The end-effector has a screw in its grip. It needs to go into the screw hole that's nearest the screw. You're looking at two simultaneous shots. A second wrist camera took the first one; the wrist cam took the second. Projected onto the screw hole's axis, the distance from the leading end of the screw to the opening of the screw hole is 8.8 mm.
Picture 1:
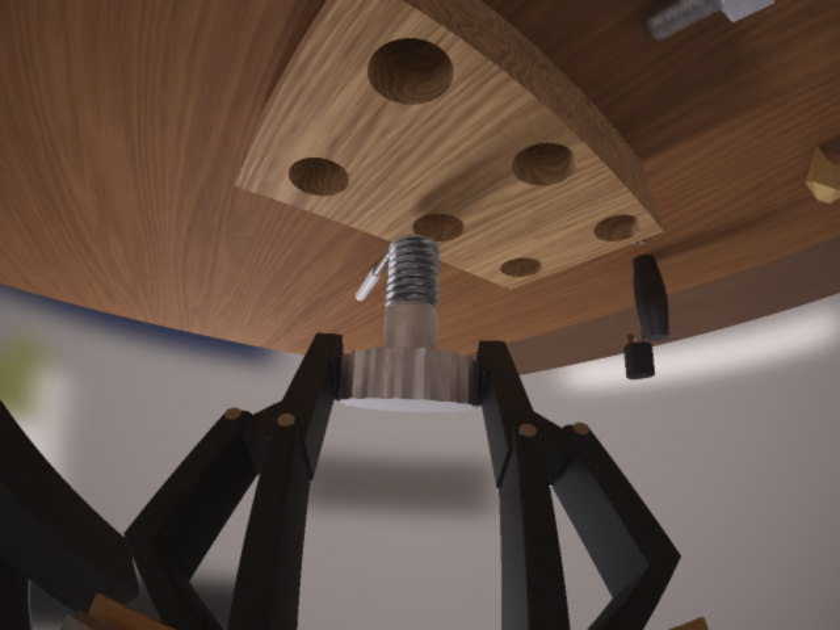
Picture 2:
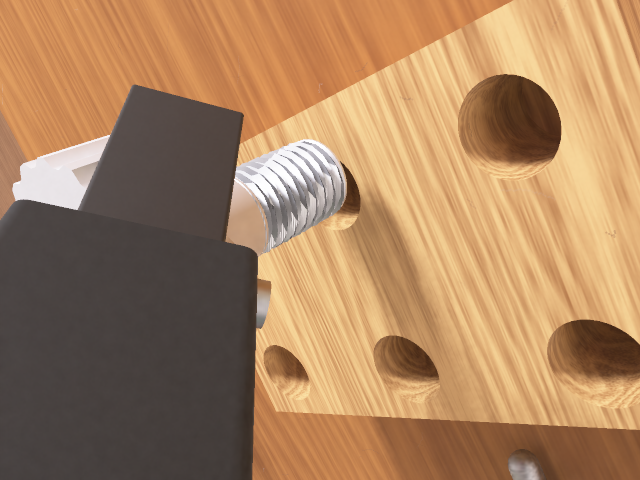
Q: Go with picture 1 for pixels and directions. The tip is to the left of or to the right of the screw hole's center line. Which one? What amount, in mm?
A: Left, 9.2 mm

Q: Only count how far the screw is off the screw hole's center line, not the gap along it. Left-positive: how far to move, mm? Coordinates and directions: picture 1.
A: -9.2 mm
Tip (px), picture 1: x=414, y=246
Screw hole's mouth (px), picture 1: x=438, y=228
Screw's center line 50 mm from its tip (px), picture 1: x=409, y=373
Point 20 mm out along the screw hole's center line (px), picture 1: x=437, y=273
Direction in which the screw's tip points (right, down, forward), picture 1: [0.04, -0.94, 0.33]
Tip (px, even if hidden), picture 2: x=316, y=177
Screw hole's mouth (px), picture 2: x=327, y=192
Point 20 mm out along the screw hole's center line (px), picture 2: x=275, y=220
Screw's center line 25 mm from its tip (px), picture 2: x=242, y=214
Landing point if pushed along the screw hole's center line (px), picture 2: x=339, y=166
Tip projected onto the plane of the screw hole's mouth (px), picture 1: x=415, y=227
